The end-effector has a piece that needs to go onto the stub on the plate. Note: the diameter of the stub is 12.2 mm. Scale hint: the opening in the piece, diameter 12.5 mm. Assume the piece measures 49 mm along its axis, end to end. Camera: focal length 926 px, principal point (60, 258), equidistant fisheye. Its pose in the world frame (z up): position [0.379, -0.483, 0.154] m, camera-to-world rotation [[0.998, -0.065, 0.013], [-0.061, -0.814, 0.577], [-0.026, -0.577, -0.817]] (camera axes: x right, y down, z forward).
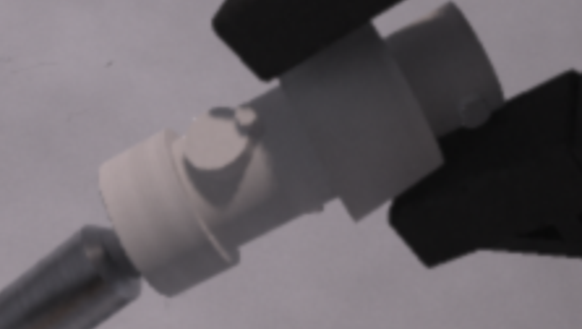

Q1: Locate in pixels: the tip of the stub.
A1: (122, 253)
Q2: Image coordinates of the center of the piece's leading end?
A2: (137, 230)
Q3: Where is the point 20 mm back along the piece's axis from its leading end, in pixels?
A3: (272, 160)
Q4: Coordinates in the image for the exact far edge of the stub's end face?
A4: (131, 246)
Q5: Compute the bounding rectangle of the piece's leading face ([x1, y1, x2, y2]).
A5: [97, 164, 175, 298]
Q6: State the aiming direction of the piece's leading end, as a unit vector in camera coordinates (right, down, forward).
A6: [-0.83, 0.43, 0.36]
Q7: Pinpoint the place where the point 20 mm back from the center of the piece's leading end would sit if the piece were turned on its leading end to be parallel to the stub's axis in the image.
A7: (257, 140)
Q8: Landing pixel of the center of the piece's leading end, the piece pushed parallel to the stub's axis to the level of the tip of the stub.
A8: (114, 247)
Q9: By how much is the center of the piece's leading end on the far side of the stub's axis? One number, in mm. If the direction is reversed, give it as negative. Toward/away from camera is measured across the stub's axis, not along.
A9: -1
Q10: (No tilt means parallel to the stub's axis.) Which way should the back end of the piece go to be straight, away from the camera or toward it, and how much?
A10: Toward the camera, 5 degrees.
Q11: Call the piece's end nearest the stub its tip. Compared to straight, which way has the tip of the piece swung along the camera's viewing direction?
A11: Toward the camera
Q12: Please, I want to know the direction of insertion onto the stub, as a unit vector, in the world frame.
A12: [-0.74, -0.16, -0.65]
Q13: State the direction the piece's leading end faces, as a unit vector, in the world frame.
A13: [-0.85, -0.10, -0.52]
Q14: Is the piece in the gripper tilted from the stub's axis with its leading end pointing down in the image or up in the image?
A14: up
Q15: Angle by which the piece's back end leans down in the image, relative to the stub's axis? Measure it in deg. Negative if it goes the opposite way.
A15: 9
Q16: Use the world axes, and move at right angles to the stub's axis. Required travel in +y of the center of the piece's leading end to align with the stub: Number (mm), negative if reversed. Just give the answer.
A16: 0
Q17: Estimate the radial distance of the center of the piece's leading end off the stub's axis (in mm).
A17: 2
